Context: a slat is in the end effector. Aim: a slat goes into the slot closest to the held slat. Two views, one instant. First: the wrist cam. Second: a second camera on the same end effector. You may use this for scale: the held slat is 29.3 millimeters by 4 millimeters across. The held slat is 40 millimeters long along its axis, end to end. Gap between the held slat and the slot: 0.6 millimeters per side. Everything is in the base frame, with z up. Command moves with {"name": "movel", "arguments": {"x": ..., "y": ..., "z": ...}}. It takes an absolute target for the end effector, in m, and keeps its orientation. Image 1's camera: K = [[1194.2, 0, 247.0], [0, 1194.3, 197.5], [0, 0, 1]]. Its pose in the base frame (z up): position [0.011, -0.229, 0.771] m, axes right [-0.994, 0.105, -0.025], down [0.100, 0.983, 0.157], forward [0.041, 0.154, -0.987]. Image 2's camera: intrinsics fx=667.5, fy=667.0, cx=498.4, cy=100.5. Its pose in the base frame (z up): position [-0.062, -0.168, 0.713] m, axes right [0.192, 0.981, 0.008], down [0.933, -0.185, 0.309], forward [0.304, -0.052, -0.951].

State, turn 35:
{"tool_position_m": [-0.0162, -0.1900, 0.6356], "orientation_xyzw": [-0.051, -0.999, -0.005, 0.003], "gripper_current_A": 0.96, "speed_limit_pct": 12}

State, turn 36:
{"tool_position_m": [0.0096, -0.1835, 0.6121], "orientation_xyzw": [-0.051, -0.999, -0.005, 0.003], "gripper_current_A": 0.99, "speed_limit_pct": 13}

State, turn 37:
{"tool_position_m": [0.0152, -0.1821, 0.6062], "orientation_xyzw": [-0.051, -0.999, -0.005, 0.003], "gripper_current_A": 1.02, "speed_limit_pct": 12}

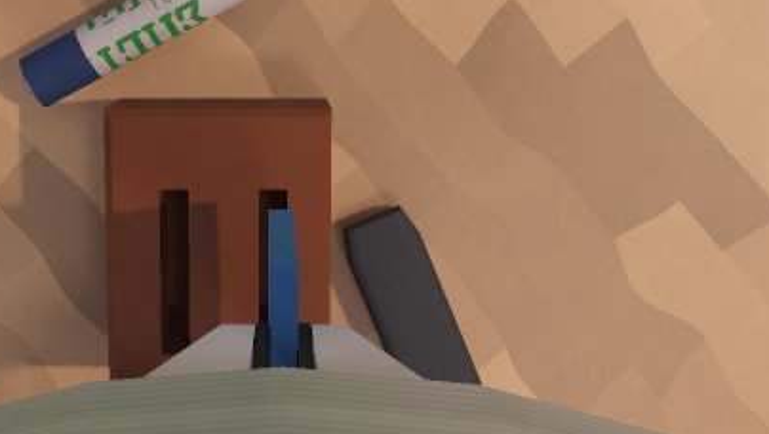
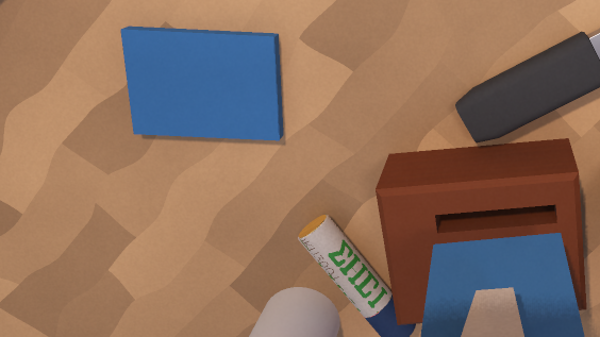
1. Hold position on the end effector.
{"name": "movel", "arguments": {"x": 0.0152, "y": -0.1821, "z": 0.6062}}
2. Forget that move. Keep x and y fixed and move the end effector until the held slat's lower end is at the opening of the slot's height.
{"name": "movel", "arguments": {"x": 0.0152, "y": -0.1821, "z": 0.5909}}
